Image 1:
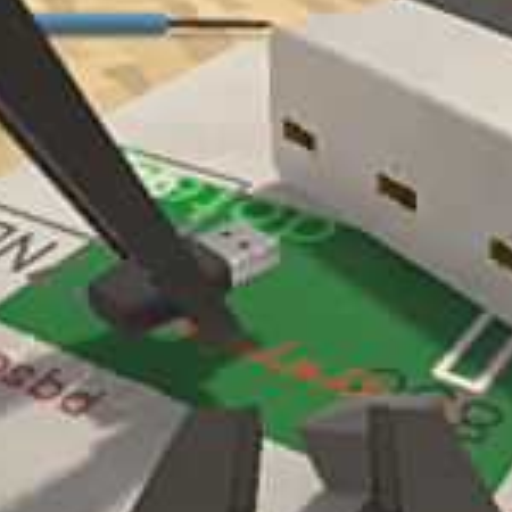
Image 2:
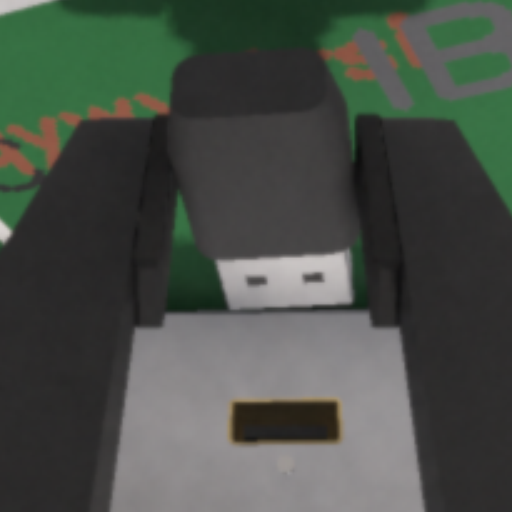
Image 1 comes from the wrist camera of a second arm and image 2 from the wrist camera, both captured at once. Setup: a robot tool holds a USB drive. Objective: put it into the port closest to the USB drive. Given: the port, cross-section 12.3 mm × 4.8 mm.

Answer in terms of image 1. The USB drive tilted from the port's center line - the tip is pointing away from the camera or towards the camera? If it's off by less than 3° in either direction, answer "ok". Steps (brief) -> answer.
Tip at (259, 239)
30 mm back along its center line: (124, 301)
If it were straight, that would be at (116, 294)
The difference has a component of 4.4 px towards the camera
At about 2.01 px/mm, that's 4.4 / 2.01 = 2.2 mm
Its back end leans asin(2.2 / 30) = 4° that way, so its tip points away from the camera
=> away

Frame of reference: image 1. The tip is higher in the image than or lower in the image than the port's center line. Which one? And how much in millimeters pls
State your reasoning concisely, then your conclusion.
Tip at (259, 239), port at (396, 191)
Gap along the axis ≈ 32.4 mm
Pushed straight in, it lands at (393, 189)
Its miss has a component of 3.4 px up in the image
Scale that way ≈ 5.0 px/mm
Offset = 3.4 / 5.0 = 0.7 mm
=> higher, 0.7 mm

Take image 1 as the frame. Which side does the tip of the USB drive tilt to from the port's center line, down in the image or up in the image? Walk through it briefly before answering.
Tip at (259, 239)
30 mm back along its center line: (124, 301)
If it were straight, that would be at (116, 294)
The difference has a component of 8.7 px down in the image
At about 5.82 px/mm, that's 8.7 / 5.82 = 1.5 mm
Its back end leans asin(1.5 / 30) = 3° that way, so its tip points up in the image
=> up
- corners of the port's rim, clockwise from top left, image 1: (377, 170), (417, 193), (416, 214), (376, 190)
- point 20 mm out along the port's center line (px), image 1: (316, 222)
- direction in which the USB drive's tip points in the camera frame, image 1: [0.74, -0.39, 0.54]
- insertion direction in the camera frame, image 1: [0.80, -0.35, 0.48]
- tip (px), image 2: (290, 286)
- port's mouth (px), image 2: (285, 421)
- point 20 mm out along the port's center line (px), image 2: (282, 342)
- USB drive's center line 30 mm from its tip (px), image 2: (254, 110)
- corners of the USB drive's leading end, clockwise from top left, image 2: (229, 269), (351, 262), (353, 304), (228, 310)
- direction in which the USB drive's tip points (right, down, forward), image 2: [0.11, 0.62, 0.78]
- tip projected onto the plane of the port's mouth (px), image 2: (293, 422)
